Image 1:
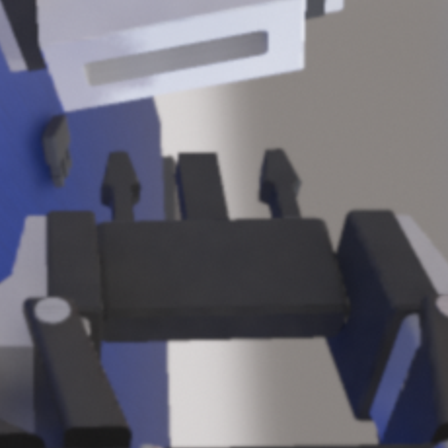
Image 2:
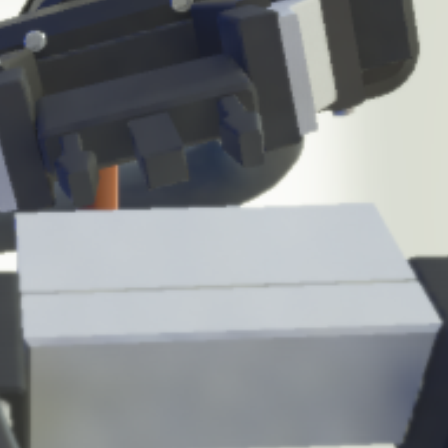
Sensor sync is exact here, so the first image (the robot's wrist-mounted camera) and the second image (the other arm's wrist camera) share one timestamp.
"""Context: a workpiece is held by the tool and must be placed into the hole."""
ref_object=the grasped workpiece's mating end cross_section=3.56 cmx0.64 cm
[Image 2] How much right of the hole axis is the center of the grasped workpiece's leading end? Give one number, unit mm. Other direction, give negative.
0.8
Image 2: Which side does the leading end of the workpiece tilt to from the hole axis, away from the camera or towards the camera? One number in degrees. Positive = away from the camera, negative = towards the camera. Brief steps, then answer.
Leading end at x=166, y=169
30 mm back along its center line: x=139, y=106
If it were straight, that would be at x=141, y=83
The difference has a component of 19.8 px away from the camera
At about 4.65 px/mm, that's 19.8 / 4.65 = 4.3 mm
Its tail end leans asin(4.3 / 30) = 8° that way, so its leading end points towards the camera
=> -8
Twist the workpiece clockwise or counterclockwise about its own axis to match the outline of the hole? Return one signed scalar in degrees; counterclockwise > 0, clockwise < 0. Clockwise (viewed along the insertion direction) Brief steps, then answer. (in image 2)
Across its leading end, its midline runs from x=70, y=191 to x=262, y=146
Matched to the hole, that would run from x=68, y=172 to x=262, y=166
So it's rolled about 12° clockwise
=> 12
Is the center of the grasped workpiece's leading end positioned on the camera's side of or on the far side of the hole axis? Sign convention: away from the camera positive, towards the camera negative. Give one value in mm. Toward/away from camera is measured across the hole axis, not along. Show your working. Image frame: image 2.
Leading end at x=166, y=169, hole at x=188, y=265
Gap along the axis ≈ 23.9 mm
Pushed straight in, it lands at x=191, y=257
Its miss has a component of 7.1 px towards the camera
Scale that way ≈ 5.34 px/mm
Offset = 7.1 / 5.34 = 1.3 mm
=> -1.3
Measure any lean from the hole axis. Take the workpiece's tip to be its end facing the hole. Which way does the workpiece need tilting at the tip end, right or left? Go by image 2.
Left
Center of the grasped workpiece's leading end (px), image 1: x=195, y=162
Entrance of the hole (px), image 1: x=175, y=59
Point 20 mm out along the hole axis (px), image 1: x=189, y=140
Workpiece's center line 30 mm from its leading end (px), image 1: x=217, y=298
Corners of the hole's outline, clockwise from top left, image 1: x=81, y=63, x=268, y=28, x=269, y=54, x=88, y=87
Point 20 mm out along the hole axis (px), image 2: x=166, y=190
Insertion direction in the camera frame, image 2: [0.04, 0.60, -0.80]
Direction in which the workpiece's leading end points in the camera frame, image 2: [0.04, 0.48, -0.88]
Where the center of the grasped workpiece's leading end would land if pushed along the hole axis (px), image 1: x=178, y=63
